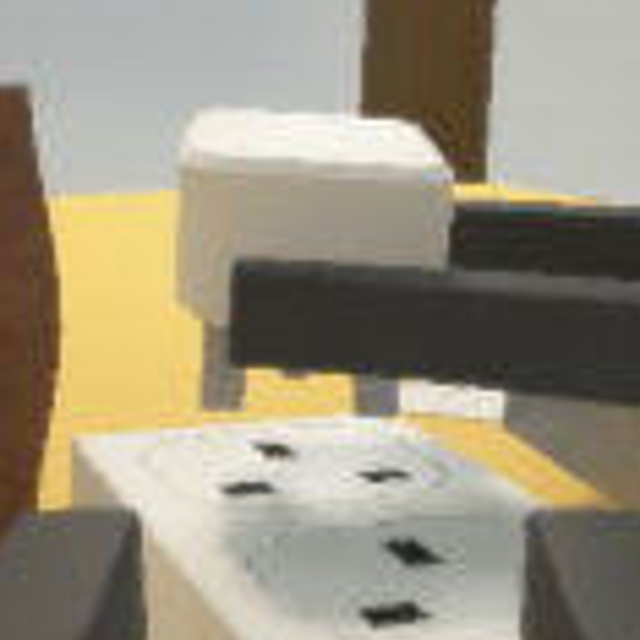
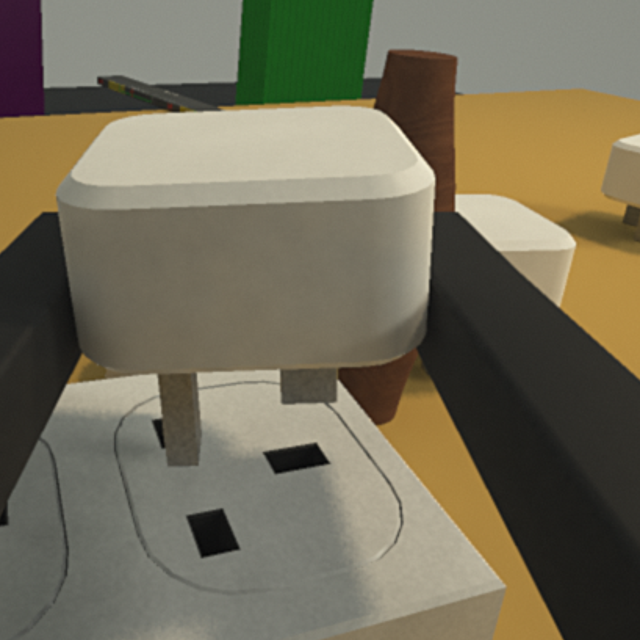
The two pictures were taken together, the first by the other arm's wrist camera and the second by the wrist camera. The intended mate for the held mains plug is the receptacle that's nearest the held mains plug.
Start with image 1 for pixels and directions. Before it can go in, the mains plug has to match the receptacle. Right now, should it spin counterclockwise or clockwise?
counterclockwise
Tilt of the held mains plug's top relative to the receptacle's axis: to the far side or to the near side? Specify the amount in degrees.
Near side, 6.7°
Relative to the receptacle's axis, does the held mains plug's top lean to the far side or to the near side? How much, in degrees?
Near side, 6.7°
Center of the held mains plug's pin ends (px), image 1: [295, 388]
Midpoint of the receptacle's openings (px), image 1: [292, 463]
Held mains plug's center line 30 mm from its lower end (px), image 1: [309, 195]
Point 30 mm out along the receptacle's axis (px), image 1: [299, 271]
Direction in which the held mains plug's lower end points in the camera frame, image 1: [-0.07, 0.89, 0.45]
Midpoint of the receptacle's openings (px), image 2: [251, 466]
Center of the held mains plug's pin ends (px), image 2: [256, 399]
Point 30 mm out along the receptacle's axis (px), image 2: [267, 287]
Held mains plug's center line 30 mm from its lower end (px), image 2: [247, 206]
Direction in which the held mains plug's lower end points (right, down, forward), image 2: [0.04, 0.93, 0.38]
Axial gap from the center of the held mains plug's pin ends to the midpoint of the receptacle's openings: 0.0120 m
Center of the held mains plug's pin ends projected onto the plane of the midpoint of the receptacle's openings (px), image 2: [250, 466]
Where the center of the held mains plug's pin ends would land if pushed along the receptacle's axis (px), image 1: [292, 463]
